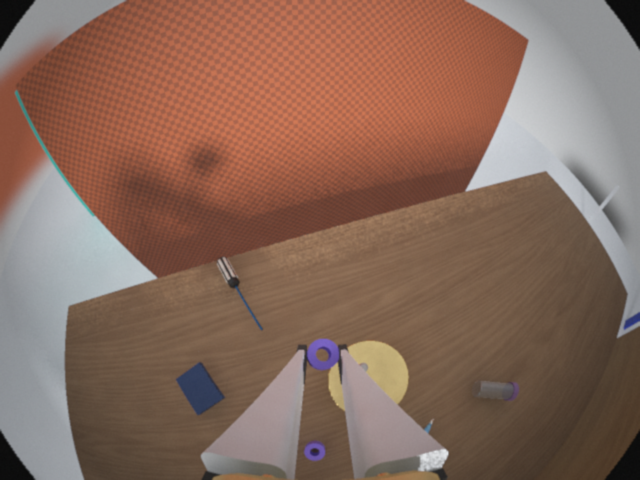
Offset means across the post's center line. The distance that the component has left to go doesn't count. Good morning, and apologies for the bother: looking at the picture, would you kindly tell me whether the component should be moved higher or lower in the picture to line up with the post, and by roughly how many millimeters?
Lower, by 8.1 mm
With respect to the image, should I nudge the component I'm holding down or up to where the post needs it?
down
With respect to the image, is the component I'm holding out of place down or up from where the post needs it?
up
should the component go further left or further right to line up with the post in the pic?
further right
